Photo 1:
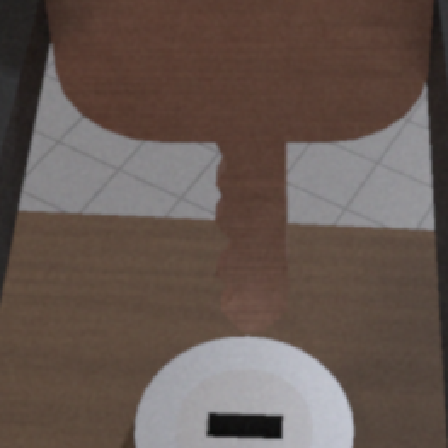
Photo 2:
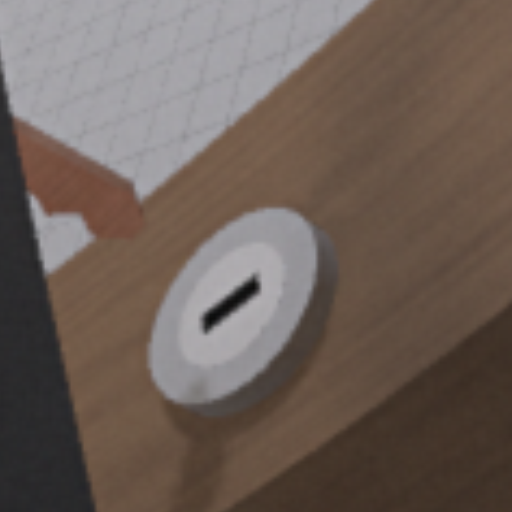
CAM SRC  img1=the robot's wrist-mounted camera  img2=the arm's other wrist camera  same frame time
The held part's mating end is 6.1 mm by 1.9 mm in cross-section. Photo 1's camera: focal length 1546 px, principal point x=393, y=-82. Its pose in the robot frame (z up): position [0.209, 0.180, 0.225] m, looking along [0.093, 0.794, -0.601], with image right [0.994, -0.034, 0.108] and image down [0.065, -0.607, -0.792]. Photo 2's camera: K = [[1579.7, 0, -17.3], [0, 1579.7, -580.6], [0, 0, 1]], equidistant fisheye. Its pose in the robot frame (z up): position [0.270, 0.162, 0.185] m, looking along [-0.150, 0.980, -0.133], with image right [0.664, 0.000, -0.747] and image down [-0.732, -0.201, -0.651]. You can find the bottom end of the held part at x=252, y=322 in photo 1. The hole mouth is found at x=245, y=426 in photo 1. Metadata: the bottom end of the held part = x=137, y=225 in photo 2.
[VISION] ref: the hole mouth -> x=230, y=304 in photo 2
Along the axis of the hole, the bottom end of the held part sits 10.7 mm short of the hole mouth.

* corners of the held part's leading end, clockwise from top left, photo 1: x=242, y=313, x=263, y=313, x=263, y=332, x=241, y=332
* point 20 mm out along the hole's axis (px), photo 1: x=257, y=278
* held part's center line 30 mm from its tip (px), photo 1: x=244, y=71
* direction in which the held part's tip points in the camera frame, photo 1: [-0.04, 0.78, 0.62]
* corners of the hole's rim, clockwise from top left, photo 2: x=200, y=316, x=257, y=272, x=261, y=291, x=203, y=336
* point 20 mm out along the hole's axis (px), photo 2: x=56, y=193
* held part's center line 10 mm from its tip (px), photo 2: x=42, y=174
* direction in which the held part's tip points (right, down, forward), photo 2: [0.79, 0.59, 0.15]
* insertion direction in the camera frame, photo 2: [0.75, 0.65, 0.13]
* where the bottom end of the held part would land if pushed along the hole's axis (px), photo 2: x=226, y=282
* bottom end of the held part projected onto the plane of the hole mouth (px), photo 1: x=246, y=398
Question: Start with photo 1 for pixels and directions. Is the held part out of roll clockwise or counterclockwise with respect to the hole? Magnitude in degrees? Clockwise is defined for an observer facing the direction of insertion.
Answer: 0°
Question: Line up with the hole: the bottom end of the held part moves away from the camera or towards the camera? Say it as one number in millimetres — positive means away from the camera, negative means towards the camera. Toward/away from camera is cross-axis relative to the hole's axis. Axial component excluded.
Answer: -3
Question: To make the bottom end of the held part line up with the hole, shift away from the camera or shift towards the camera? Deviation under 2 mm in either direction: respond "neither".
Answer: towards
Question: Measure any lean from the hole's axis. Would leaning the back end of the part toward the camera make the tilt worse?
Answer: Yes
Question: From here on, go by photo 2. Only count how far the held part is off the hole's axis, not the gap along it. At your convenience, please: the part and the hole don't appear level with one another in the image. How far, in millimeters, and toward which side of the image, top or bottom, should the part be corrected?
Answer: Toward the bottom, 1 mm
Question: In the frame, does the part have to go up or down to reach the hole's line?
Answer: It has to go down in the frame.
